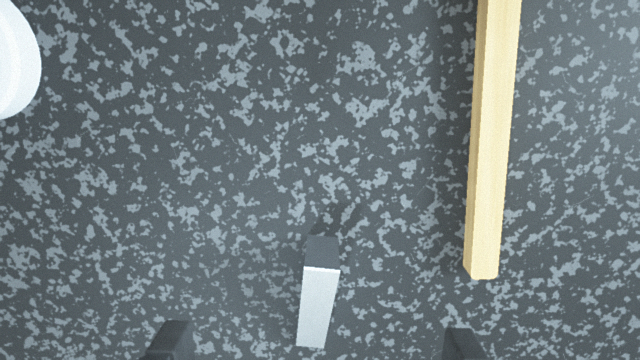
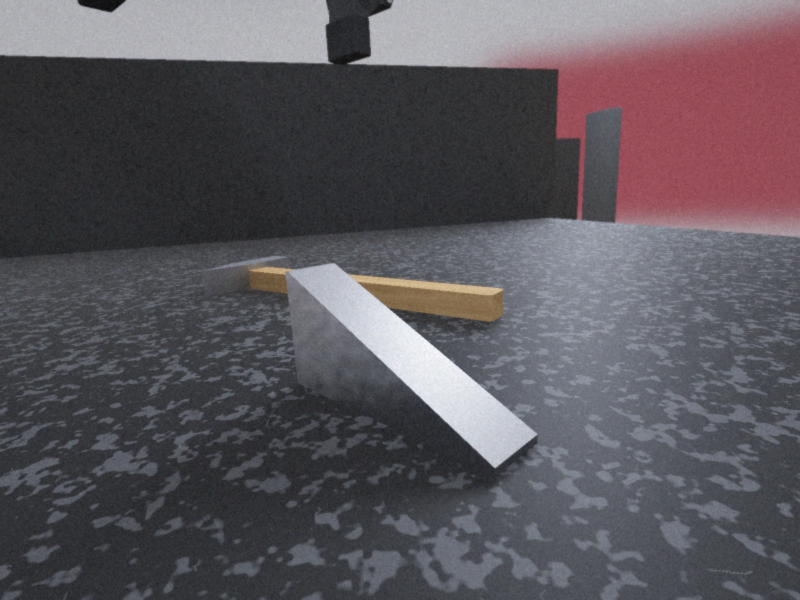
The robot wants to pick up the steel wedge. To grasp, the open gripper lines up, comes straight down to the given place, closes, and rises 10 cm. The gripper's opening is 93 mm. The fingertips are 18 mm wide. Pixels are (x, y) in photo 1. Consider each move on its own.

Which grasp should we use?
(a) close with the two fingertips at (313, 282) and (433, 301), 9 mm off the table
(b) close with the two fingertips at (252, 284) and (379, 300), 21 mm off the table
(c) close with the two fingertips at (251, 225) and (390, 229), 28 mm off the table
(b)

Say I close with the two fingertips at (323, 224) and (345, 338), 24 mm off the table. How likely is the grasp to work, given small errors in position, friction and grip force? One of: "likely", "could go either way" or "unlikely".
unlikely

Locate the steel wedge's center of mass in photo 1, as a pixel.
(317, 288)

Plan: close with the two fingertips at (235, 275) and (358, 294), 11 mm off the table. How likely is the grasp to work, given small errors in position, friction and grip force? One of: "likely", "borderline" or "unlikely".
likely

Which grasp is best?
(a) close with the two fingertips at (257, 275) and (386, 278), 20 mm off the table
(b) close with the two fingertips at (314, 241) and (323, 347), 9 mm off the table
(a)
